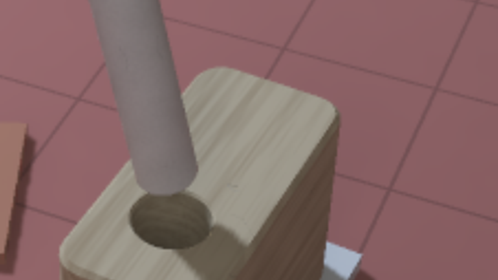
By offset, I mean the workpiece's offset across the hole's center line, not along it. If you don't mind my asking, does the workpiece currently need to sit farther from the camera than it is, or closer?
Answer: closer
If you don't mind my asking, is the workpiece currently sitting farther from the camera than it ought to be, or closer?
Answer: farther
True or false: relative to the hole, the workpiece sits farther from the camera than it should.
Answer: True
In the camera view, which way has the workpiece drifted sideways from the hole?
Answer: To the left
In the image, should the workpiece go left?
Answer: No
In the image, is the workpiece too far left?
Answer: Yes
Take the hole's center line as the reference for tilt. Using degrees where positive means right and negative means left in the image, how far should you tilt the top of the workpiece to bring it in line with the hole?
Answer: 12°
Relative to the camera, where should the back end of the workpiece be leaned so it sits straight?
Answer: Toward the camera
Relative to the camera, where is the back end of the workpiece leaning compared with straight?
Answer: Away from the camera
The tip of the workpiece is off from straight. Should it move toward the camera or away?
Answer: away
